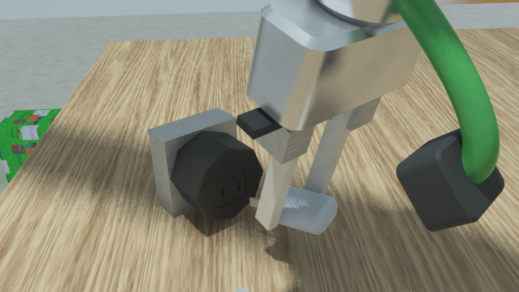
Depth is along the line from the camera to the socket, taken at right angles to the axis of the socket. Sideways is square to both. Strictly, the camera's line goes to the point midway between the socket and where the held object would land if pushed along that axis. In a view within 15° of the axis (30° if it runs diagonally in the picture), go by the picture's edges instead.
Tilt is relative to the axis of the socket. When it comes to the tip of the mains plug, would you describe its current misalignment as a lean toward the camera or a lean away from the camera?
Toward

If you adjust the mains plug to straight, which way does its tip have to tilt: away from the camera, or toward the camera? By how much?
Away from the camera, 11 degrees

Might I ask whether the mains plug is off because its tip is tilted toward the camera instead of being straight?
Yes

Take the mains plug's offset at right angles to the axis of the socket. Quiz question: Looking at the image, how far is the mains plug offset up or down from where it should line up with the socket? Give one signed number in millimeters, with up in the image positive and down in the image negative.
+6.0 mm

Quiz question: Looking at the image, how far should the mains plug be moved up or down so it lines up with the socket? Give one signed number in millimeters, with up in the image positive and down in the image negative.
-6.0 mm

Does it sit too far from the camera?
Yes.

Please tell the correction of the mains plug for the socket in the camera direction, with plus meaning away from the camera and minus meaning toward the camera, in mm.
-8.5 mm

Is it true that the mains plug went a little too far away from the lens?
Yes

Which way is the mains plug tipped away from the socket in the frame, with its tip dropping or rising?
dropping

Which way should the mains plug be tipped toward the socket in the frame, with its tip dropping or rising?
rising
